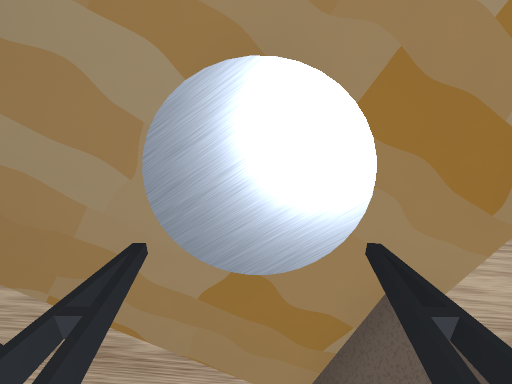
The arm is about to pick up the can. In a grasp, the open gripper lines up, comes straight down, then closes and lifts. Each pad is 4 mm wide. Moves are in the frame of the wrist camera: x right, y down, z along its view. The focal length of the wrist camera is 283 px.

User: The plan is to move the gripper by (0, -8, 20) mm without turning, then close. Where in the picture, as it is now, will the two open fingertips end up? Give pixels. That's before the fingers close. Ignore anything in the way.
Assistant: (166, 218) and (345, 218)

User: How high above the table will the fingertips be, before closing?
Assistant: 100 mm

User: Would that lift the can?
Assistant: No

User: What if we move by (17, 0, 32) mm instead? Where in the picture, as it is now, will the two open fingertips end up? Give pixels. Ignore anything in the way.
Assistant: (214, 233) and (375, 233)

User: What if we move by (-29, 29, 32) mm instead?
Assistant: (109, 300) and (270, 300)
